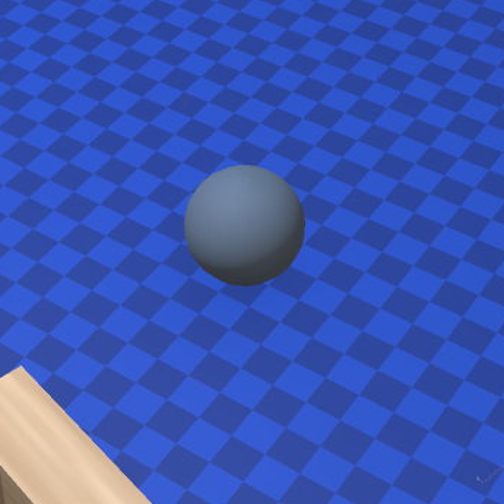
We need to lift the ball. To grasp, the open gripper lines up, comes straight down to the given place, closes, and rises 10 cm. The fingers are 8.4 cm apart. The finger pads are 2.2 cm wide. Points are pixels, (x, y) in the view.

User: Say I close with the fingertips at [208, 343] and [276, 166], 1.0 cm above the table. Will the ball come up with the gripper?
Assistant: Yes.
